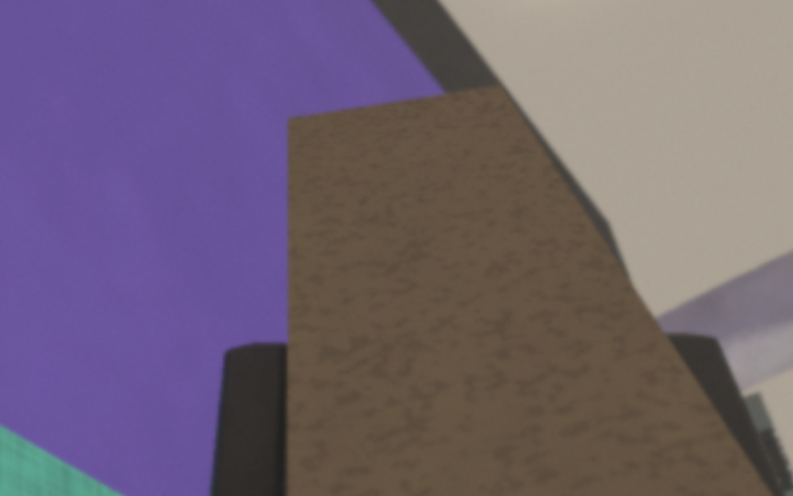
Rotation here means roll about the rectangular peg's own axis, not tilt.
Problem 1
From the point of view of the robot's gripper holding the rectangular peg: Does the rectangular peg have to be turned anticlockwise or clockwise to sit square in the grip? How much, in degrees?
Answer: Clockwise, 7°
